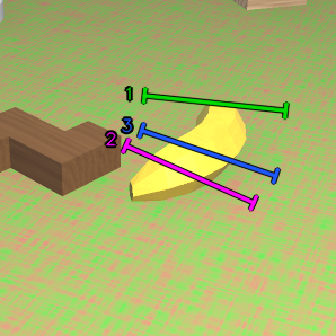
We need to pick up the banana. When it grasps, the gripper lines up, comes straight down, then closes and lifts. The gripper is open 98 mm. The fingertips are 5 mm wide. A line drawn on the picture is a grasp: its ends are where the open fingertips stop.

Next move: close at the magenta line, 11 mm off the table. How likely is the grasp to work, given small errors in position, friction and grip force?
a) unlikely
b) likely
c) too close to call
b
